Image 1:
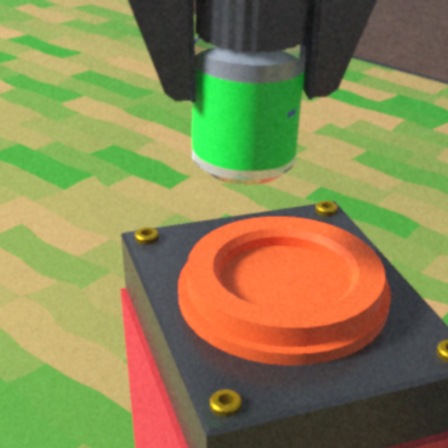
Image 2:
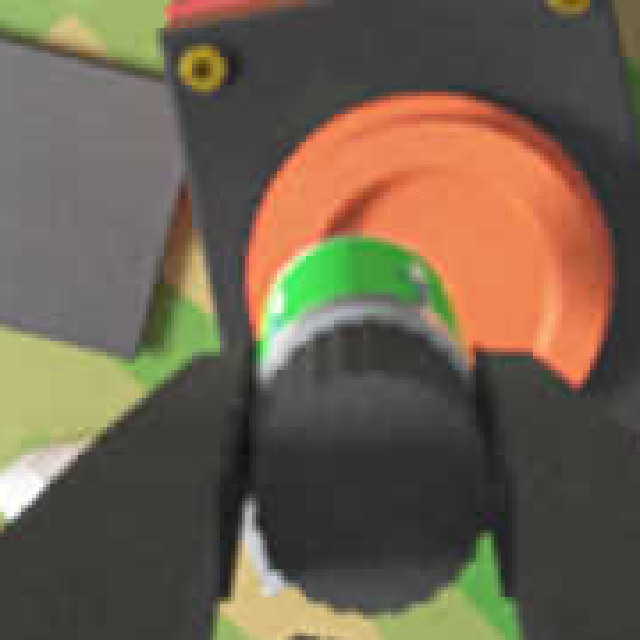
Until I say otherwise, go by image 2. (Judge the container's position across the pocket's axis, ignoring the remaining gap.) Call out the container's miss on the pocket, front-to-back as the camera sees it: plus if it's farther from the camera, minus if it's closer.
-5.6 mm
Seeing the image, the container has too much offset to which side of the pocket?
The left
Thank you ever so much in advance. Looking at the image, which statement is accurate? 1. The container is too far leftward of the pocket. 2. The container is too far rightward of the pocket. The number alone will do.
1
